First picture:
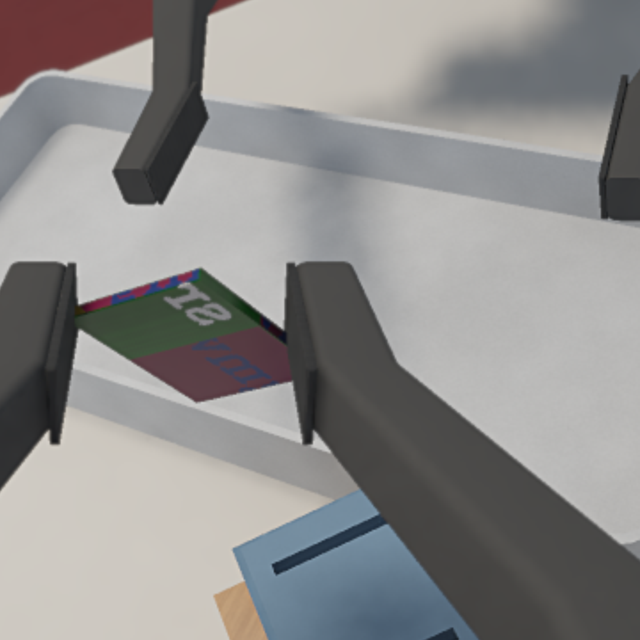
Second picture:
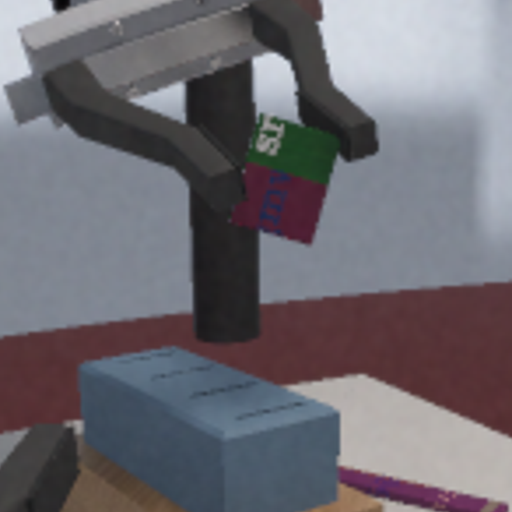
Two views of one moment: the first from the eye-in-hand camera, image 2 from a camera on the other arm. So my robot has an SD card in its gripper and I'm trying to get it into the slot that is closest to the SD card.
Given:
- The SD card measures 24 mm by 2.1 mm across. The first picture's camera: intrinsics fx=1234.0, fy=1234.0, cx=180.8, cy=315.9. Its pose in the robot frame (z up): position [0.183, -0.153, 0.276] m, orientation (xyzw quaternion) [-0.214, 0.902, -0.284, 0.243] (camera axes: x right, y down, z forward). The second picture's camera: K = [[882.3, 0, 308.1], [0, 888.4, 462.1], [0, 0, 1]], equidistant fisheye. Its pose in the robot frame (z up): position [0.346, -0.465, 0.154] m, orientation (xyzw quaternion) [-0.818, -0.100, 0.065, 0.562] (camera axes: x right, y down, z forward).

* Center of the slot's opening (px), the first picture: (333, 542)
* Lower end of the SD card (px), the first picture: (259, 383)
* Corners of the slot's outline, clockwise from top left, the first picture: (271, 564), (390, 508), (396, 519), (275, 575)
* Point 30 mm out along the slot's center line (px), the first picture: (292, 455)
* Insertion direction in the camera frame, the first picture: [0.32, 0.62, 0.72]
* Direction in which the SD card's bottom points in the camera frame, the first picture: [0.60, 0.42, 0.68]
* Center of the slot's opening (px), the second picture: (271, 410)
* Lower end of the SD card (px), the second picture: (270, 233)
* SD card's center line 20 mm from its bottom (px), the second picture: (289, 165)
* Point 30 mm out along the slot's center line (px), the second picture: (271, 308)
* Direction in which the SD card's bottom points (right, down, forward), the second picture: [-0.27, 0.96, 0.13]
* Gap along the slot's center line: 51.0 mm
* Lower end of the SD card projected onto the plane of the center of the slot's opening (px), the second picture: (271, 410)
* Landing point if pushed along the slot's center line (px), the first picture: (334, 542)
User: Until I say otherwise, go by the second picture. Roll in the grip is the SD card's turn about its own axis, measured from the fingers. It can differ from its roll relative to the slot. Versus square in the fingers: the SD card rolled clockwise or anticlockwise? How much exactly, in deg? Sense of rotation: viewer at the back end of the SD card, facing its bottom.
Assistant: Clockwise, 6°
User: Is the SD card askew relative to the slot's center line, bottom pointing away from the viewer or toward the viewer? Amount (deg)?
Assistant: Toward, 13°
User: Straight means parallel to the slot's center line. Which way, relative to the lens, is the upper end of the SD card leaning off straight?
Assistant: Away from the lens
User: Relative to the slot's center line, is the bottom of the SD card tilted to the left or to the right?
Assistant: Left
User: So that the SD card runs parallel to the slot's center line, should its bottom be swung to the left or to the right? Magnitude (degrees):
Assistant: Right, 16°
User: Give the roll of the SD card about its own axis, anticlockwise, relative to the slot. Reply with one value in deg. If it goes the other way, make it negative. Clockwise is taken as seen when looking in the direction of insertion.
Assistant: -28
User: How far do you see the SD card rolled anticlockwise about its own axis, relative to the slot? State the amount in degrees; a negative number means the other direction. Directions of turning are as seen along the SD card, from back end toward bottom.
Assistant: -28
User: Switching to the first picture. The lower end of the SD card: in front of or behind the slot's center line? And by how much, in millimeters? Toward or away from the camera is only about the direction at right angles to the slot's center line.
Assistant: In front, 0.1 mm
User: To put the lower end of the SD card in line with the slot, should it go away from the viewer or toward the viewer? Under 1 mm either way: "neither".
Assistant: neither
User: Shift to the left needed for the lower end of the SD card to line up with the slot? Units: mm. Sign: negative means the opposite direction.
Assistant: 0.2
